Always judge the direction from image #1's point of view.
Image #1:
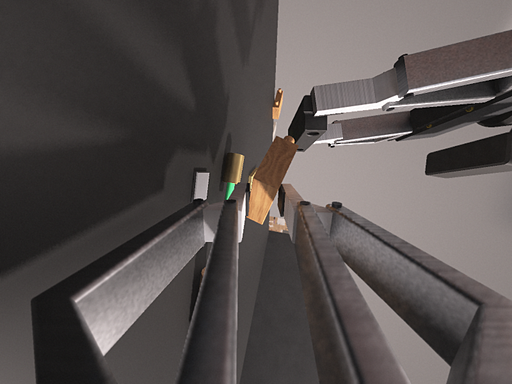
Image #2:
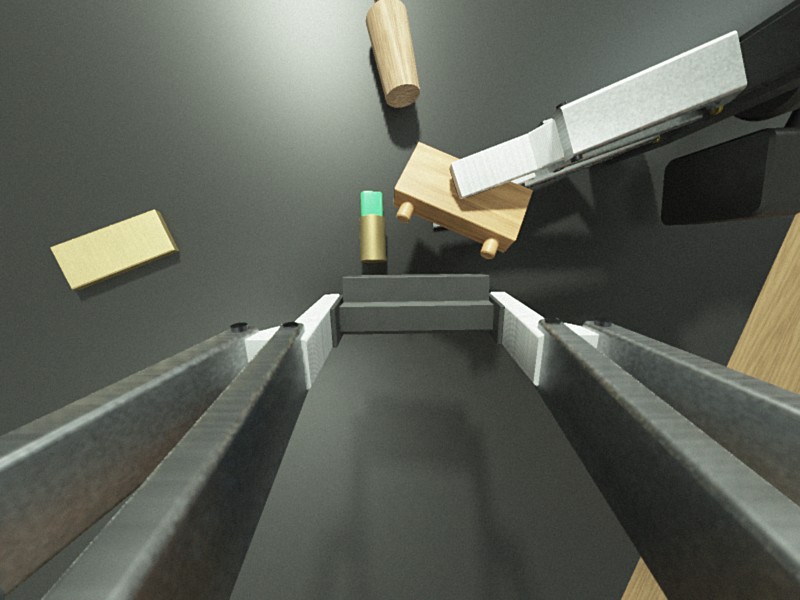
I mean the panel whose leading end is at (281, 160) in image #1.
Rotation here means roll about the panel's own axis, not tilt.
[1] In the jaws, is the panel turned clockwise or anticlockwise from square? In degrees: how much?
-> clockwise, 5.6°
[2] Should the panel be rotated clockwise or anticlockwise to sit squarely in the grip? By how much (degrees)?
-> anticlockwise, 5.6°
